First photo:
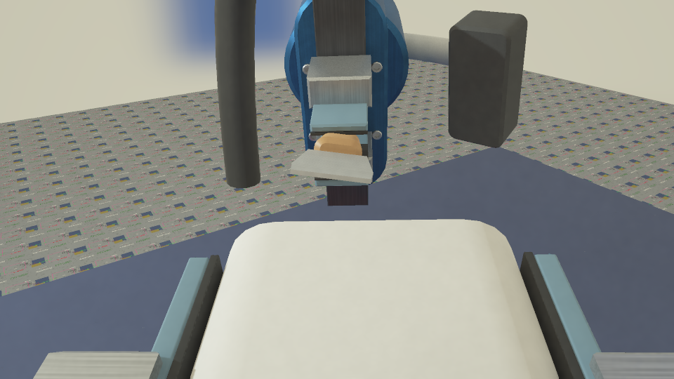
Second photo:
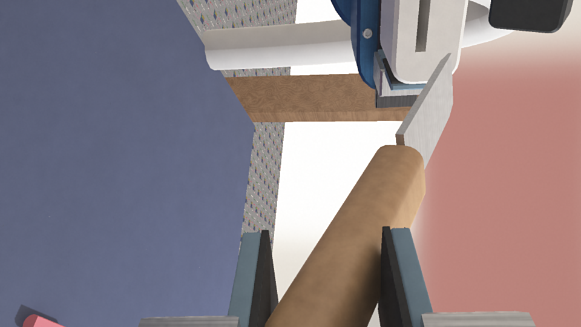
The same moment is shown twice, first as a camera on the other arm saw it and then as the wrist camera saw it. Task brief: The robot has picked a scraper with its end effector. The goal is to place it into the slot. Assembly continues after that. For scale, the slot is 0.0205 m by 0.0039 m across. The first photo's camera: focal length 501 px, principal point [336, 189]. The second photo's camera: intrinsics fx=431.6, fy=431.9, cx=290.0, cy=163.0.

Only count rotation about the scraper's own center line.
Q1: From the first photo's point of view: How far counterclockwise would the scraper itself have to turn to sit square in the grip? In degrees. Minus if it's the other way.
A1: +9
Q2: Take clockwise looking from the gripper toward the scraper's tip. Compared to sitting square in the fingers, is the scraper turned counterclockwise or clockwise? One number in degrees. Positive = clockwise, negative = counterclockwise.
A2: -9
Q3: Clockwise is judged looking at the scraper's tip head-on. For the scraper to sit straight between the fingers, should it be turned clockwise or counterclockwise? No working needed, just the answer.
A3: counterclockwise
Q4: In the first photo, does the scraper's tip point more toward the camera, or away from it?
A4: toward
